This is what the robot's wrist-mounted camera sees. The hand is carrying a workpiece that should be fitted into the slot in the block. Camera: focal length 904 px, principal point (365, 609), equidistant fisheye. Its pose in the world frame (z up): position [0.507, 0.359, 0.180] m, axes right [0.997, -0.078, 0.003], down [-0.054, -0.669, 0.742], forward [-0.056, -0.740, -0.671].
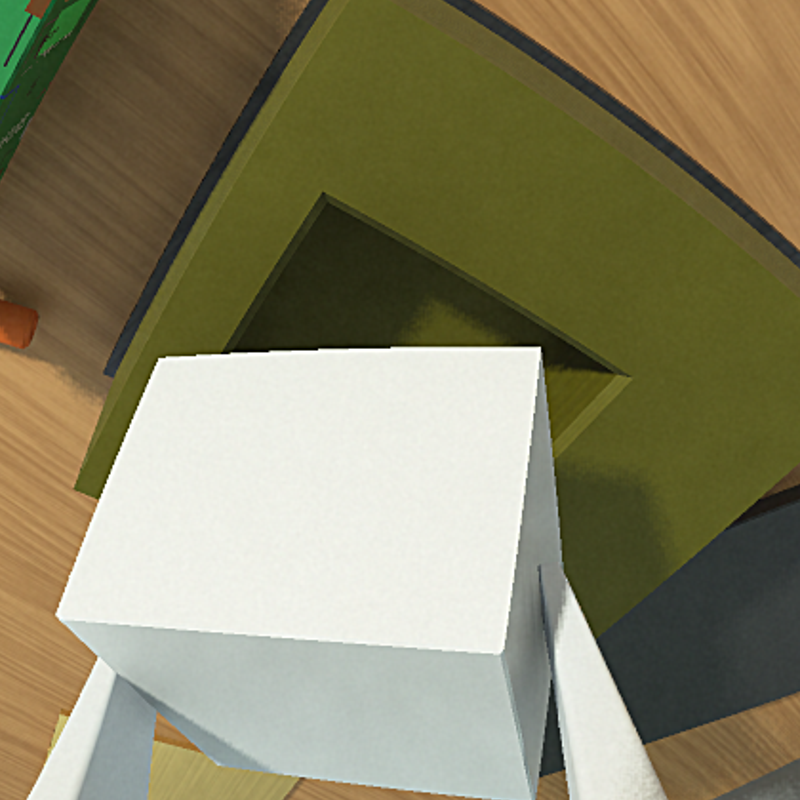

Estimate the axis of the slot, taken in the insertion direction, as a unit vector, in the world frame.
[0.00, 0.00, -1.00]

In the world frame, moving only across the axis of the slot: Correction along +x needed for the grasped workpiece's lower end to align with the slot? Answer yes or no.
yes

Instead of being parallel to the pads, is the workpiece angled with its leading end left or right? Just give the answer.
right

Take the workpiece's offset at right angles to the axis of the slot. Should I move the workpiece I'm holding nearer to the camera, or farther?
I should move it farther.

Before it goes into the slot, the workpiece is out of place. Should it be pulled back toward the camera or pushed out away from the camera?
Pushed out

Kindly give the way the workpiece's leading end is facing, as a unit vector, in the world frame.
[0.21, 0.25, -0.95]

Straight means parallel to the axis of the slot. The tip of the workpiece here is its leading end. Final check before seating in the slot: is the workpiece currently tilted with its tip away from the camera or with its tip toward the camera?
It is tilted with its tip 15° toward the camera.

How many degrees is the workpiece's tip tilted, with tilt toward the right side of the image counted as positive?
12°

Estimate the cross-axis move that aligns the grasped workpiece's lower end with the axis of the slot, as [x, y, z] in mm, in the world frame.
[1.1, -3.6, 0.0]

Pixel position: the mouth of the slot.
(386, 419)

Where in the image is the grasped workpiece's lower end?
(380, 468)

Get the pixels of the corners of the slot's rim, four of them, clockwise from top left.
(327, 206), (619, 380), (429, 579), (167, 464)

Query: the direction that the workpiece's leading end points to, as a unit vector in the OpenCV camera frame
[0.19, -0.88, 0.44]

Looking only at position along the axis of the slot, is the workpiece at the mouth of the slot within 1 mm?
no

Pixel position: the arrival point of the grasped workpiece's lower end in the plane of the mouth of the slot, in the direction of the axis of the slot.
(379, 403)

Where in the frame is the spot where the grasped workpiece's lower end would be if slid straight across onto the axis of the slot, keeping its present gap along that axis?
(388, 485)
